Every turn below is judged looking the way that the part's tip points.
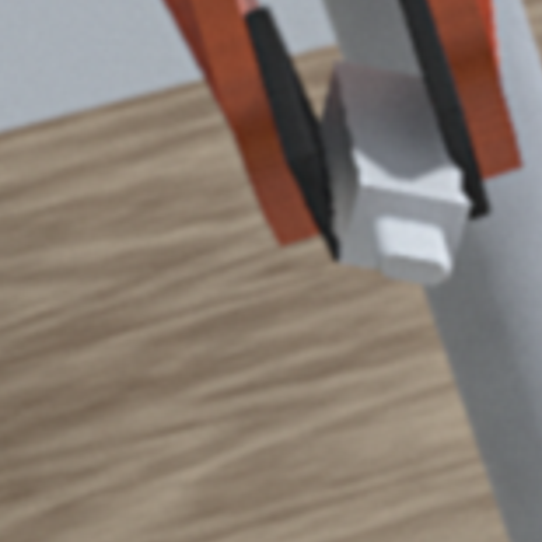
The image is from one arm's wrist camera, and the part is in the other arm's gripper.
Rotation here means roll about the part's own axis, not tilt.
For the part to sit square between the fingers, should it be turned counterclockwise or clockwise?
clockwise
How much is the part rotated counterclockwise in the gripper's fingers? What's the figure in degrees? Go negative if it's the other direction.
31.3
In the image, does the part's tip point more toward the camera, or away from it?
toward
